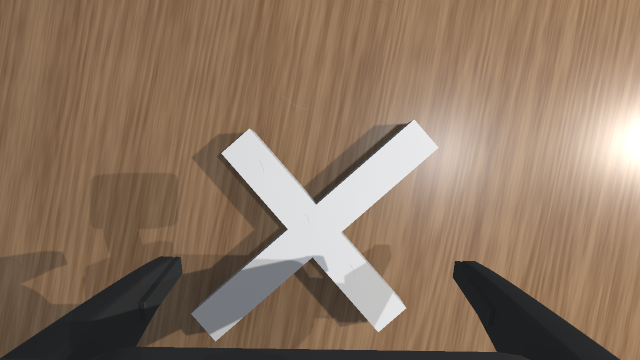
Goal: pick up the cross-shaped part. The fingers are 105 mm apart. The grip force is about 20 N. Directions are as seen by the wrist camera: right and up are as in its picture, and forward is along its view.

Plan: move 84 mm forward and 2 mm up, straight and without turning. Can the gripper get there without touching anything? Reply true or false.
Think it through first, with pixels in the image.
Path of the gripper's tip: (317, 266) to (318, 230)
Height above the table: 57 mm to -27 mm
After 56 mm, a finger hits the table at (219, 243).
Answer: false
